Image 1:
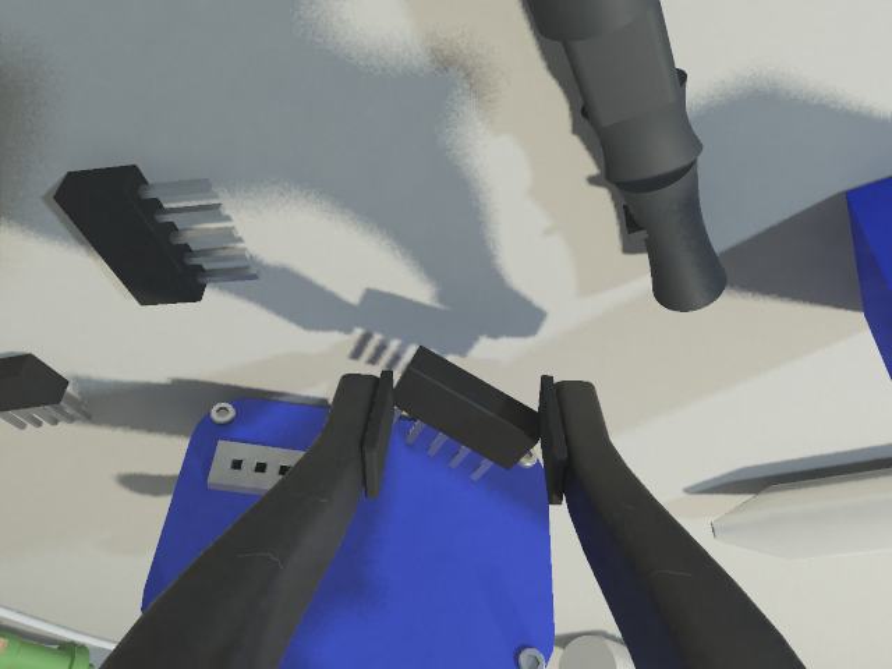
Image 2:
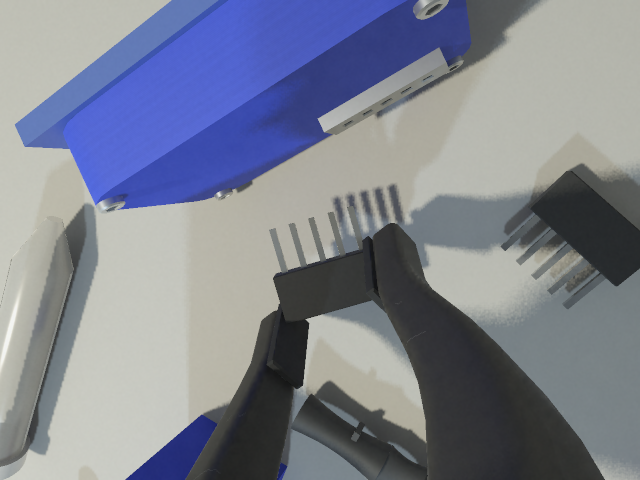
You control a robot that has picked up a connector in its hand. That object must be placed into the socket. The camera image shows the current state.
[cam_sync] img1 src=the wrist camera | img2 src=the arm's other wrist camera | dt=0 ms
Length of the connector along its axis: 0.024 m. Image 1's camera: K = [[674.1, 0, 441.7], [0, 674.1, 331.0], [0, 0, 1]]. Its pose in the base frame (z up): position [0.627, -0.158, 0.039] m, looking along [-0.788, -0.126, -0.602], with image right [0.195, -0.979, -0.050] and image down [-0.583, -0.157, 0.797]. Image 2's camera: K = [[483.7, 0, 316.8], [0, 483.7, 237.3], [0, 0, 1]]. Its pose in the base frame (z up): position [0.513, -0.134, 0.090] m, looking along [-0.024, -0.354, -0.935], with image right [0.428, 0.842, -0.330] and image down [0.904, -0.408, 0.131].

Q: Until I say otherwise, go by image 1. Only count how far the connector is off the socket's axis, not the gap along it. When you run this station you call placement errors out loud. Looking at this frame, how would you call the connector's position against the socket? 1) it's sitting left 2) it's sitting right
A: 2
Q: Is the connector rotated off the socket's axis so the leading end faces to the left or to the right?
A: left
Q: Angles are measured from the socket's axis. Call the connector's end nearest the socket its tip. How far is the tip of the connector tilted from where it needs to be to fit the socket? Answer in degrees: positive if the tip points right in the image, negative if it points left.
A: -10°
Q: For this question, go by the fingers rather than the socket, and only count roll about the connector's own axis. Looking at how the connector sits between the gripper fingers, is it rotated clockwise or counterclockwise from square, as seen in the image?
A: Clockwise
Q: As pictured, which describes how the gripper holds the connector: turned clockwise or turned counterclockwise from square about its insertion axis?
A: It's held turned clockwise from square.
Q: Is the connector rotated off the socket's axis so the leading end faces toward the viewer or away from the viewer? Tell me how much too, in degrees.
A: toward, 3°
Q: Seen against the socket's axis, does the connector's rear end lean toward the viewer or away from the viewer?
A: away
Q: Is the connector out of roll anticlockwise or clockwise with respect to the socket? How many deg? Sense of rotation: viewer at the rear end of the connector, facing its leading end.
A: clockwise, 19°
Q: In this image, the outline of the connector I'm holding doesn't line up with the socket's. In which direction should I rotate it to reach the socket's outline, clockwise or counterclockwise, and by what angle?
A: Counterclockwise, 19°.
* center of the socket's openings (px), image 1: (284,469)
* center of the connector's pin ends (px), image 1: (430,451)
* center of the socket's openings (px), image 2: (386,101)
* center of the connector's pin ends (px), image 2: (311,217)
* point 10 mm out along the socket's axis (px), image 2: (405,141)
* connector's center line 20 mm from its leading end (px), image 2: (332,293)
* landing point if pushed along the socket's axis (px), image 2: (284,160)
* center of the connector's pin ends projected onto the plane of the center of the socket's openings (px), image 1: (417,483)
